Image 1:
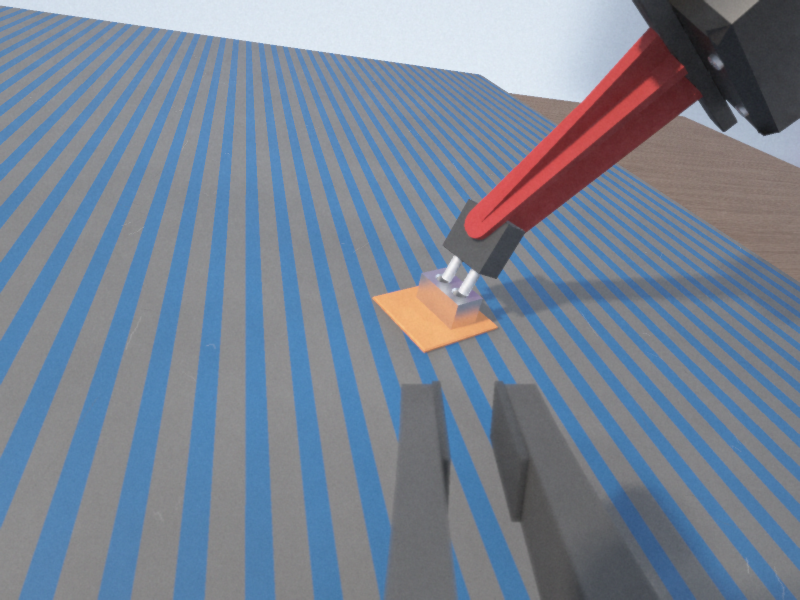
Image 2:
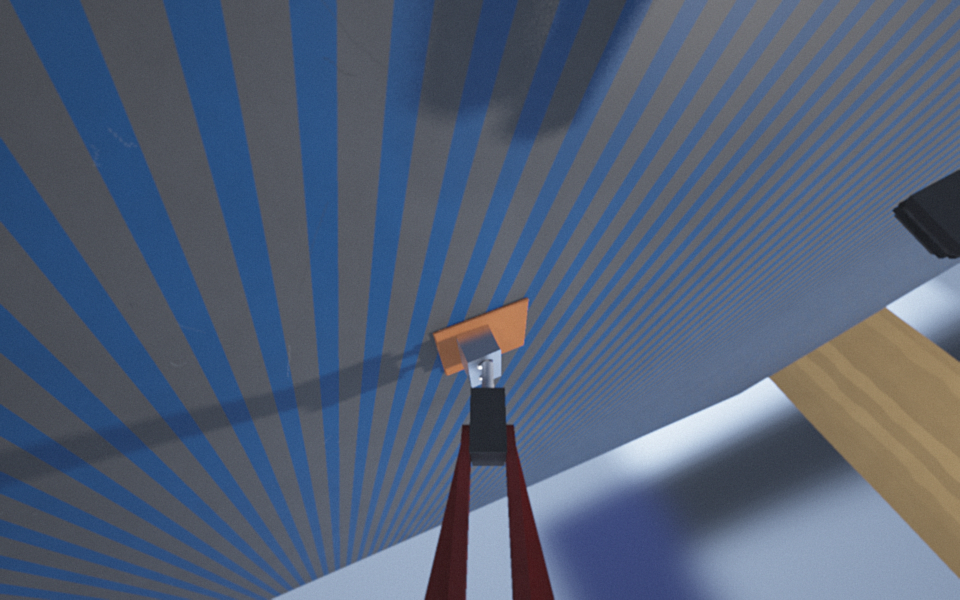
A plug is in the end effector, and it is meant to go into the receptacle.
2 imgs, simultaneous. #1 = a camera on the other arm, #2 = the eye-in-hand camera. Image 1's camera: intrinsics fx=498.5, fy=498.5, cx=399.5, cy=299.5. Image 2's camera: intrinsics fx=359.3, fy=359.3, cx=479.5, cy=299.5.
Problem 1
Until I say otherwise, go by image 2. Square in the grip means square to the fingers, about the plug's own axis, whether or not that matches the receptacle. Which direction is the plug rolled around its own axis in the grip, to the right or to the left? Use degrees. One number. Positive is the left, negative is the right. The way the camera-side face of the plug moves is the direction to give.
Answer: 0
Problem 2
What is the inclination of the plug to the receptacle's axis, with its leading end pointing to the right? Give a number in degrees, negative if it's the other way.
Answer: 23
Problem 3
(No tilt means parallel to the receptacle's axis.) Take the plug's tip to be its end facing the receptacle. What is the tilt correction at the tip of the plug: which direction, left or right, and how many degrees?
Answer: Left, 23°
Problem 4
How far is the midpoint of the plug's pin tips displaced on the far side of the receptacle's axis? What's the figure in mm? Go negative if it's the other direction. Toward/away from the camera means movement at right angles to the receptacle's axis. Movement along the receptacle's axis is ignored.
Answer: -2.2
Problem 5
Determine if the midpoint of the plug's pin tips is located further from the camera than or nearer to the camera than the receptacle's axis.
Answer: Nearer
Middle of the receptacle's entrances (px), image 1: (451, 285)
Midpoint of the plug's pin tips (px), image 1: (454, 286)
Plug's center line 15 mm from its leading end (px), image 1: (471, 256)
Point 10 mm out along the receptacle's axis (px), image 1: (456, 266)
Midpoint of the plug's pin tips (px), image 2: (487, 369)
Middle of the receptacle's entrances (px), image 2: (485, 369)
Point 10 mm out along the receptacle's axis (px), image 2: (494, 390)
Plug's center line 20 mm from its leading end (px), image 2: (487, 417)
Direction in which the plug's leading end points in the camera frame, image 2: [0.00, -0.83, 0.56]
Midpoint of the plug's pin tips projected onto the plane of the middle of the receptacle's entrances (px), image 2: (486, 367)
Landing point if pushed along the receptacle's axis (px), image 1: (453, 288)
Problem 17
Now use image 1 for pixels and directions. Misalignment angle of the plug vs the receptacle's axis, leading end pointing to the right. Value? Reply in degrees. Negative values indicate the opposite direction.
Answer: -15
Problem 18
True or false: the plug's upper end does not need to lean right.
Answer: true
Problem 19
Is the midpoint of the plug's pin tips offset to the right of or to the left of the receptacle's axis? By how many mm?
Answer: 1.3 mm right
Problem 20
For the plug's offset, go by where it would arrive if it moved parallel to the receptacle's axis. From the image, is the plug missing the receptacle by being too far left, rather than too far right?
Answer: No
